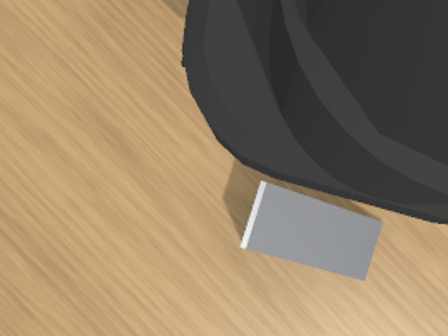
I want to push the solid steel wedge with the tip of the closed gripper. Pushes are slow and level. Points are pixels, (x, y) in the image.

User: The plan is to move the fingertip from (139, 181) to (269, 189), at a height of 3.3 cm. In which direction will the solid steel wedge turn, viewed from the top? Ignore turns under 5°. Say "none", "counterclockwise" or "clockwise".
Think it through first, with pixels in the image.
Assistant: In the image, it goes mostly right.
The center of mass is at (295, 227).
The push's line passes above the center of mass.
Pushing right, above the center of mass, turns it clockwise.
Answer: clockwise
